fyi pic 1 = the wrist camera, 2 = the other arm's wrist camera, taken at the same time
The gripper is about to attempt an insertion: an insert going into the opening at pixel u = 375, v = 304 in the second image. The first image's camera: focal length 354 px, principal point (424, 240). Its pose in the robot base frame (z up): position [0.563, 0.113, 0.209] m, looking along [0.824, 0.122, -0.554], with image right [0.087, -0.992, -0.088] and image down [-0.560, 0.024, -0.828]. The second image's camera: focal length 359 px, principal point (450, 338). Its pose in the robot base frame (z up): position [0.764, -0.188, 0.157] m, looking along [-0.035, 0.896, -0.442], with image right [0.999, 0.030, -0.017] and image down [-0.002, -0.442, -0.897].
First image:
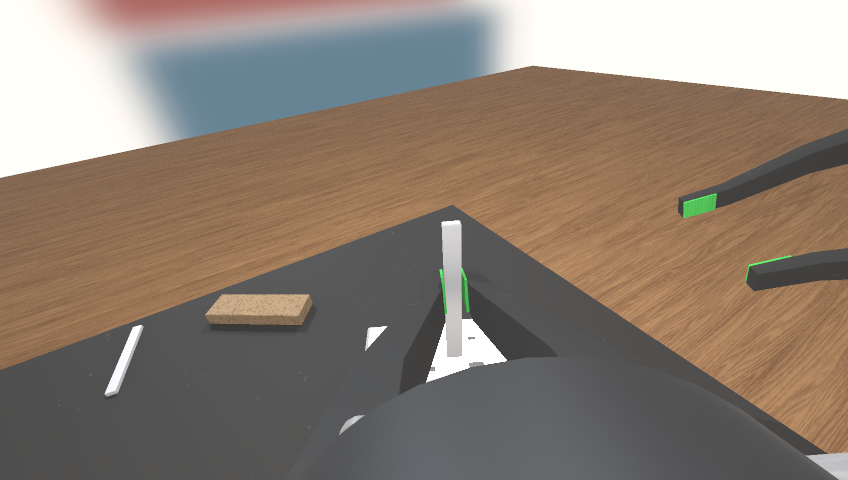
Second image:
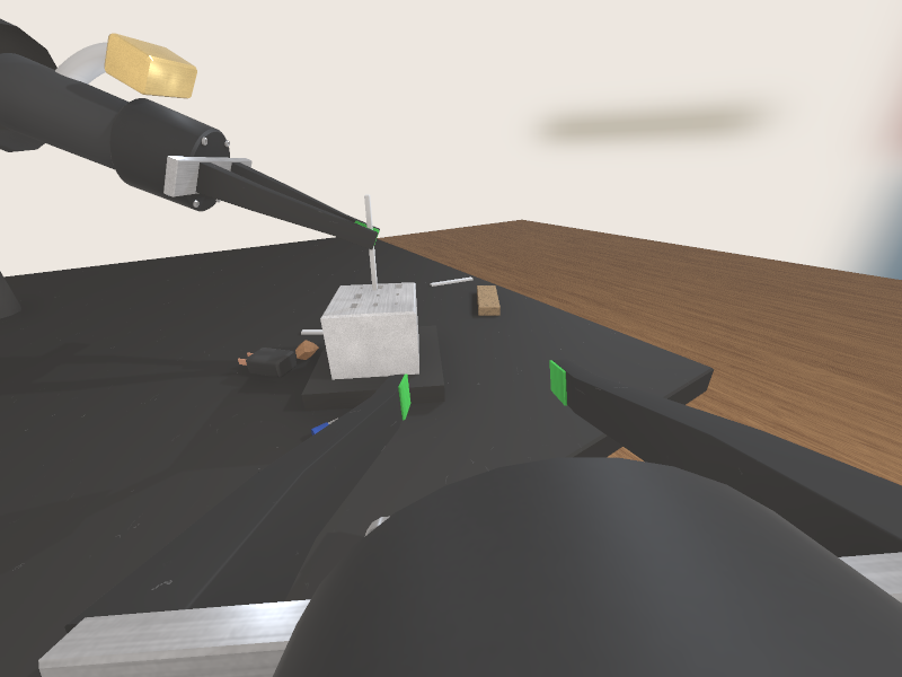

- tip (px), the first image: (454, 354)
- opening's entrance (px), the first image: (476, 365)
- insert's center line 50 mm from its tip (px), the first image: (452, 280)
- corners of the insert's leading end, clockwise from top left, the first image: (447, 352), (460, 351), (461, 356), (447, 357)
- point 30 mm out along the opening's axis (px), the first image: (476, 327)
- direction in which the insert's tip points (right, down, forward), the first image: [0.06, 0.85, 0.53]
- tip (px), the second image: (375, 289)
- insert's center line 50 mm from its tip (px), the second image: (370, 233)
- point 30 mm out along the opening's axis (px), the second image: (371, 271)
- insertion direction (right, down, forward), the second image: [0.02, 0.90, 0.44]
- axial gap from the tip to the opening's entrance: 10.3 mm
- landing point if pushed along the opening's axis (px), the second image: (376, 300)
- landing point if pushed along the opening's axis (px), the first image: (455, 367)

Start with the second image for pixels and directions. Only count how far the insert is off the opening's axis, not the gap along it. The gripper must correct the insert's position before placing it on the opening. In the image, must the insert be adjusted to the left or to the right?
To the left

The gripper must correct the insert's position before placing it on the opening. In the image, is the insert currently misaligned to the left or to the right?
To the right

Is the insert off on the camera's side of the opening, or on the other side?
the other side

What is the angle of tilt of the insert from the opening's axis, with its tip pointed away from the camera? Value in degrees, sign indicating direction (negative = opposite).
1.9

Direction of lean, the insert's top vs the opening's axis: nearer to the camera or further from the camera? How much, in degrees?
nearer, 1.9°

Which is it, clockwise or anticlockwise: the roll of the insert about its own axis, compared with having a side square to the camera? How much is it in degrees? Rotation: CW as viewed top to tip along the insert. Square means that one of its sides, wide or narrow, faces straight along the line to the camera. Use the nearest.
Unclear from this view: probably between 38.0° clockwise and 22.0° anticlockwise. A closer look or another angle would help.

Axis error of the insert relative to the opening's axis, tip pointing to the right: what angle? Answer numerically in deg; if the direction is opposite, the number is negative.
-1.6

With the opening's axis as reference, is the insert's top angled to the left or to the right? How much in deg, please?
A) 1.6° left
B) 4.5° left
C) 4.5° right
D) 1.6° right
D

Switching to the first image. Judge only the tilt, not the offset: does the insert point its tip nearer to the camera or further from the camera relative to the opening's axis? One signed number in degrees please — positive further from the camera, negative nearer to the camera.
-2.0

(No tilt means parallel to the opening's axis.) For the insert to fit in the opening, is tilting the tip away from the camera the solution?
Yes
